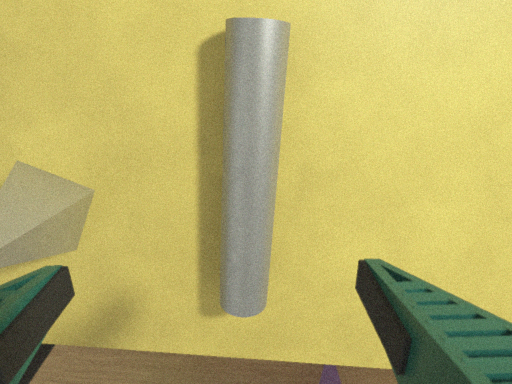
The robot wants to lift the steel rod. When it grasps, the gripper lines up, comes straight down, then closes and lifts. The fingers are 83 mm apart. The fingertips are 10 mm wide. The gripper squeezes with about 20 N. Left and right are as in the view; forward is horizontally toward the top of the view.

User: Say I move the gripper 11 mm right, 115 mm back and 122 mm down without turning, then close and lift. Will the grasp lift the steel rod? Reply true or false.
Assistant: false

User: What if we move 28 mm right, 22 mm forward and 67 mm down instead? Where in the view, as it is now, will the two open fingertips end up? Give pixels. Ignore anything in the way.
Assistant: [195, 150] and [375, 148]

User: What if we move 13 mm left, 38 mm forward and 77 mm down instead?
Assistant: [109, 111] and [287, 109]

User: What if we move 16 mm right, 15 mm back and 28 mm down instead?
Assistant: [158, 268] and [370, 263]

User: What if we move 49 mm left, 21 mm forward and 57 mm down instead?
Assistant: [12, 159] and [208, 156]

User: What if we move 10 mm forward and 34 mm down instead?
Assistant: [111, 201] and [331, 197]

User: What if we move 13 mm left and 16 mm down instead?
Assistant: [55, 250] and [302, 245]

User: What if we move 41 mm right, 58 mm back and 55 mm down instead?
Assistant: [228, 308] and [388, 304]
